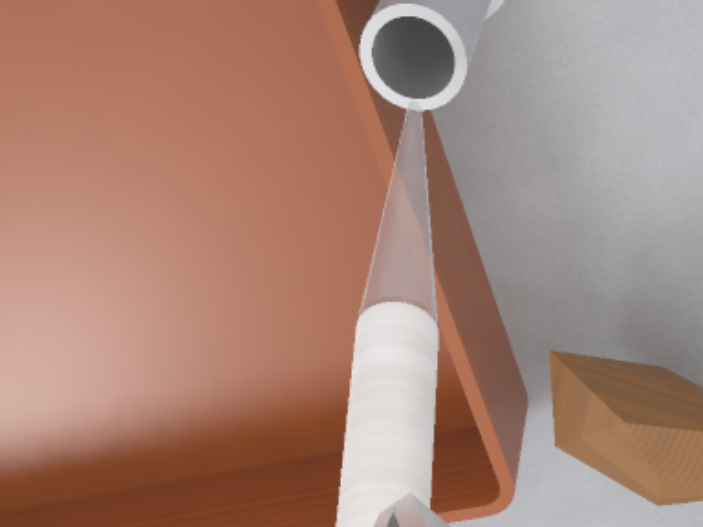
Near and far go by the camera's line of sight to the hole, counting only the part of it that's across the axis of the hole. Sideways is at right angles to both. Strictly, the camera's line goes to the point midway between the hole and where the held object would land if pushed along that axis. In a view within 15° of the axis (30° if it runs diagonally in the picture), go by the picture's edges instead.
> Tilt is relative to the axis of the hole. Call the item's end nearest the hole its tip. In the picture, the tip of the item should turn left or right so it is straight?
right
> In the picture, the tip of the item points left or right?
left
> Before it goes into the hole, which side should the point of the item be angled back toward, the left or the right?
It should be angled back toward the right.
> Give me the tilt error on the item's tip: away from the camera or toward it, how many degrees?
Toward the camera, 11°
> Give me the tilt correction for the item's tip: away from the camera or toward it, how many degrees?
Away from the camera, 11°
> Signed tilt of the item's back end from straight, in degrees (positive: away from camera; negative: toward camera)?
+11°
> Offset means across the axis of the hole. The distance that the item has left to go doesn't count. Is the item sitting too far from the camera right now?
Yes
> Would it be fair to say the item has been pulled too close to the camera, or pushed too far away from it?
pushed
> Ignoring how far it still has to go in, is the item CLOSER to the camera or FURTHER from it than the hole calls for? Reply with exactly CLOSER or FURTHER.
FURTHER
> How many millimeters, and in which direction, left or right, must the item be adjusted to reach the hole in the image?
2.4 mm, left
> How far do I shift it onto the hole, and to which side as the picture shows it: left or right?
2.4 mm to the left
